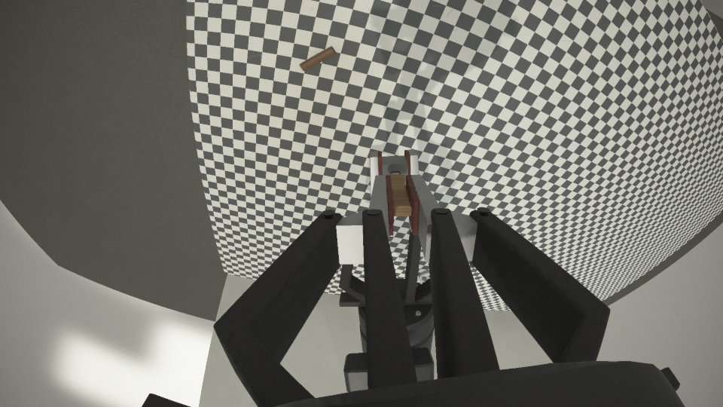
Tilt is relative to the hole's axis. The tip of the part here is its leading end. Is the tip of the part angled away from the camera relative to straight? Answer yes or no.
yes
